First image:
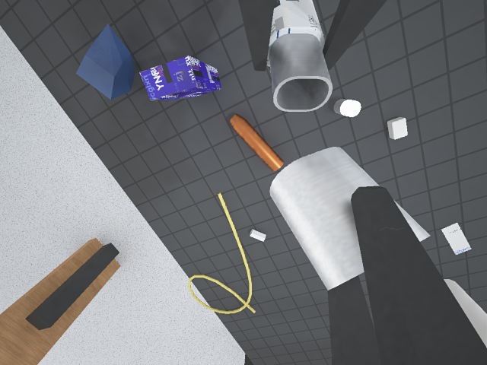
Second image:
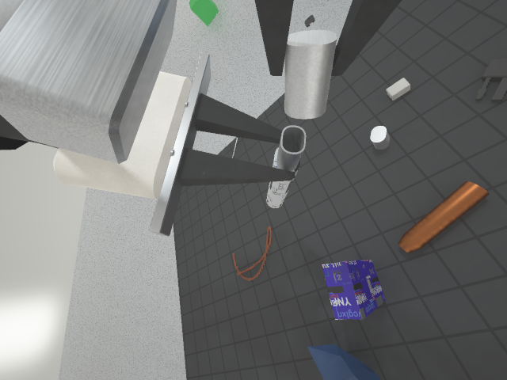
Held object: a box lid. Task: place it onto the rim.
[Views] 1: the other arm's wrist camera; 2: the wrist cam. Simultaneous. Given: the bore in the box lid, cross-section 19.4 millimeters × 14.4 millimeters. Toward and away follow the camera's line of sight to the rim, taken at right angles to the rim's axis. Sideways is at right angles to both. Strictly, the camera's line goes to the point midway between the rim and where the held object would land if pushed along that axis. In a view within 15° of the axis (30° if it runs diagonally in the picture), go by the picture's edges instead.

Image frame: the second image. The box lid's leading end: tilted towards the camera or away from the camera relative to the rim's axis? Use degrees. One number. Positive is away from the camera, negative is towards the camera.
-22
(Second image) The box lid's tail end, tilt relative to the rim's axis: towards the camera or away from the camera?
away
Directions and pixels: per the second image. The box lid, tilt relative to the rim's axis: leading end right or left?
right
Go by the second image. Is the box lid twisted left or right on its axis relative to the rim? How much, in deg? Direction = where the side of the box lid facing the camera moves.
left, 1 deg
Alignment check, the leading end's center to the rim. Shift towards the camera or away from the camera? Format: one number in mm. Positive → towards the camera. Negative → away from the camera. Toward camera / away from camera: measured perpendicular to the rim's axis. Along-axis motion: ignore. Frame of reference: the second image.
-2.9
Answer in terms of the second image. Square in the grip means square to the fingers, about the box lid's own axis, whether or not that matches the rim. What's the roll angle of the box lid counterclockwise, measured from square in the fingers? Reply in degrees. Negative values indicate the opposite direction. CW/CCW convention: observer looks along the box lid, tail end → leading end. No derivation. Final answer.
-9
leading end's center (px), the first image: (306, 174)
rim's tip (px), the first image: (302, 95)
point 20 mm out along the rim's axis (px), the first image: (311, 143)
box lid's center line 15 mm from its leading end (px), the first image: (343, 222)
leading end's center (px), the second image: (304, 106)
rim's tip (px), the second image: (293, 139)
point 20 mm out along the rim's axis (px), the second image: (300, 116)
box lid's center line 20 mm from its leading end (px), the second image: (309, 53)
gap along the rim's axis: 30.2 mm
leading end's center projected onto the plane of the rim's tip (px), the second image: (292, 143)
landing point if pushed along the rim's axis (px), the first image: (293, 95)
